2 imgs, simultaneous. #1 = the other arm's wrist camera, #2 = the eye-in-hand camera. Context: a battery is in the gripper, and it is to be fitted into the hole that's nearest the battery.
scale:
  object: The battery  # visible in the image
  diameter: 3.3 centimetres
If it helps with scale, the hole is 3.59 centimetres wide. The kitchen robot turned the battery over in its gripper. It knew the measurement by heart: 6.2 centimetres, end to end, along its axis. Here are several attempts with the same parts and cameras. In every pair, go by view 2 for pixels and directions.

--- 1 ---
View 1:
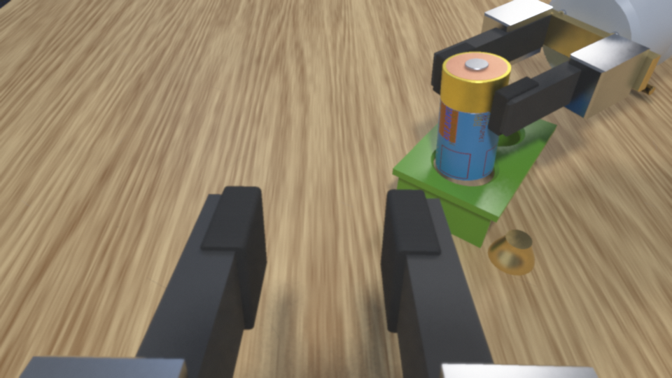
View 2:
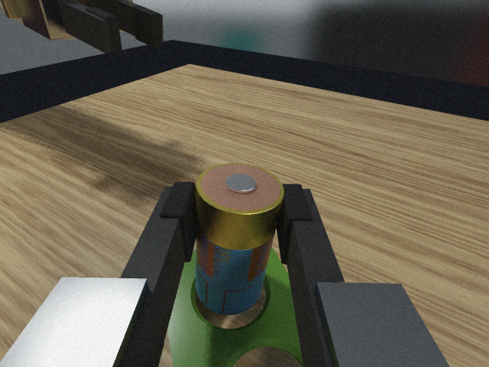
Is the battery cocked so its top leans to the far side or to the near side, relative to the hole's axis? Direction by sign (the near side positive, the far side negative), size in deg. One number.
-4

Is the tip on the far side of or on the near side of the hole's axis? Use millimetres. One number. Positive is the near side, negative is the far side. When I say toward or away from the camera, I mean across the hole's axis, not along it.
-2

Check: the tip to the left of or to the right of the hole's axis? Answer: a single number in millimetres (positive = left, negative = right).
1

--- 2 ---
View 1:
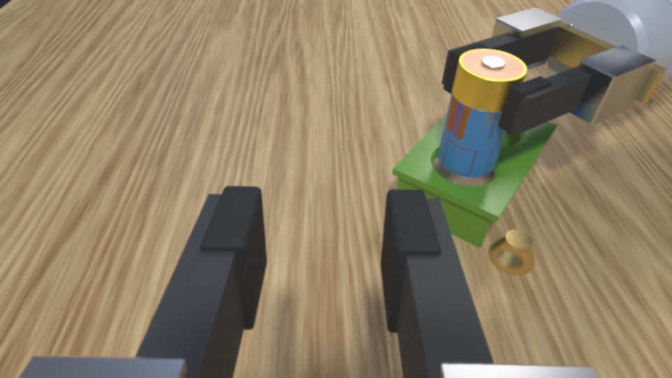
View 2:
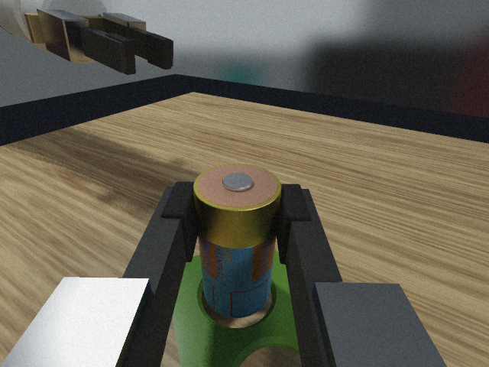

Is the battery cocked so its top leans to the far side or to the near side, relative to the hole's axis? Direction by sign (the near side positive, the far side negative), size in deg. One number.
0

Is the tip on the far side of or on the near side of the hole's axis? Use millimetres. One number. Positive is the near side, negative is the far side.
0

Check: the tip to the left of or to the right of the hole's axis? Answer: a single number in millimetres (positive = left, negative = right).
0
